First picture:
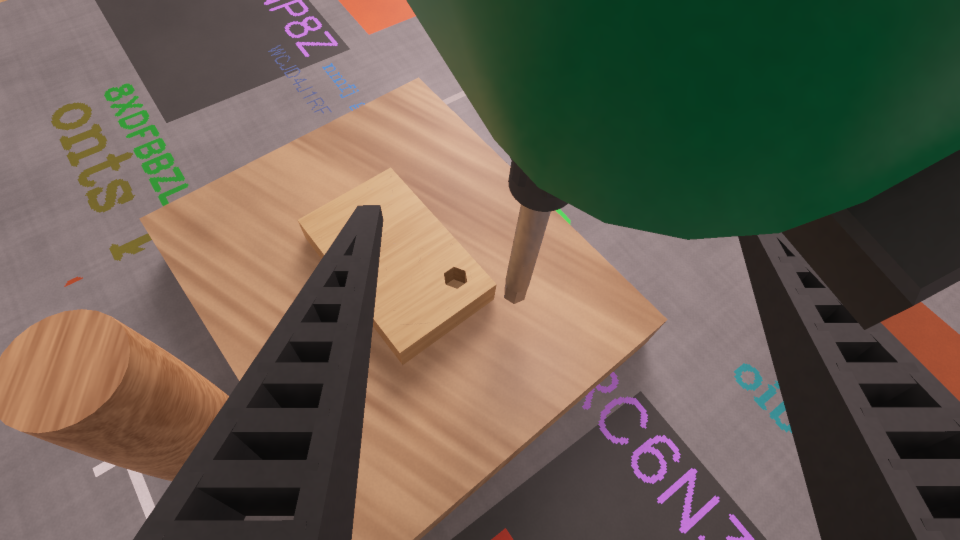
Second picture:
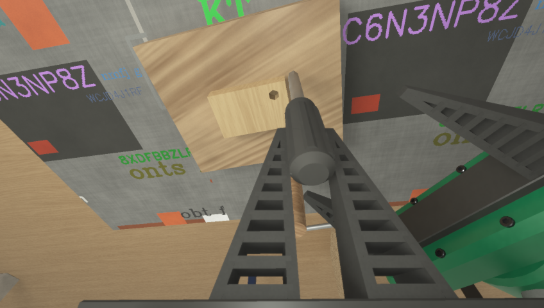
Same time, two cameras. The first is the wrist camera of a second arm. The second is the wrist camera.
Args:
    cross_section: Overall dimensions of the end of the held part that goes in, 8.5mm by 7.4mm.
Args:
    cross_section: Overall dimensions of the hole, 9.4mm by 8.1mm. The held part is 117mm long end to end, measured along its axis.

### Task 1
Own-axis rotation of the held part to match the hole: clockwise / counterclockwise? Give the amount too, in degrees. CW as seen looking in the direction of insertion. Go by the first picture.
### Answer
Counterclockwise, 13°
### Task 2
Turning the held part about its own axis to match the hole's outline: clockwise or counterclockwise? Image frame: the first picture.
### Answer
Counterclockwise
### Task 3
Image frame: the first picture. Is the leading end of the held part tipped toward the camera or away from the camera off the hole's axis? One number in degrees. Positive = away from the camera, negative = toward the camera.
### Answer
0
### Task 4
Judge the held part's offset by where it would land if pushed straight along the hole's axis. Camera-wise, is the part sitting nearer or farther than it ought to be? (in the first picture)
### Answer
nearer
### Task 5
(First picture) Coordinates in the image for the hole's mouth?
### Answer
(455, 277)
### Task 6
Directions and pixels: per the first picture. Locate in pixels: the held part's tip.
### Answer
(514, 294)
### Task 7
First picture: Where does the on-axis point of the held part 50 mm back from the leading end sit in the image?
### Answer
(533, 216)
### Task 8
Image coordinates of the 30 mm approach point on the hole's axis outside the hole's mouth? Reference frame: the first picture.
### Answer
(456, 233)
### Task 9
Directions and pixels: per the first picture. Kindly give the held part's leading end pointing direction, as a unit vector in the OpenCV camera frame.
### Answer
[-0.05, 0.48, 0.88]
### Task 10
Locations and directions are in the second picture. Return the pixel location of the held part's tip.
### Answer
(293, 75)
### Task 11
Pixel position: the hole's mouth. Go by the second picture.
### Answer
(273, 95)
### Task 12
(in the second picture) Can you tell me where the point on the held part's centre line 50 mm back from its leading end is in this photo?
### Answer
(298, 101)
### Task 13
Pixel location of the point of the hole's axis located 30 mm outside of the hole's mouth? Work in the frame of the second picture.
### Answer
(273, 110)
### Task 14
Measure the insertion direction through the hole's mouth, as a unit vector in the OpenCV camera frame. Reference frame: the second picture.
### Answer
[0.01, -0.60, 0.80]
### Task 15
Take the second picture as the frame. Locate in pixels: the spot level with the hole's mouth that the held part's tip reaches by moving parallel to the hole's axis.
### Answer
(293, 75)
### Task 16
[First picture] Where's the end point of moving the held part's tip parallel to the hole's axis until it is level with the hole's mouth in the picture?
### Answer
(514, 294)
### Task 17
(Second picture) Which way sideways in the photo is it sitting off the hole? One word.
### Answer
right
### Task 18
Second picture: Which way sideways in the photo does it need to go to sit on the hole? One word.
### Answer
left
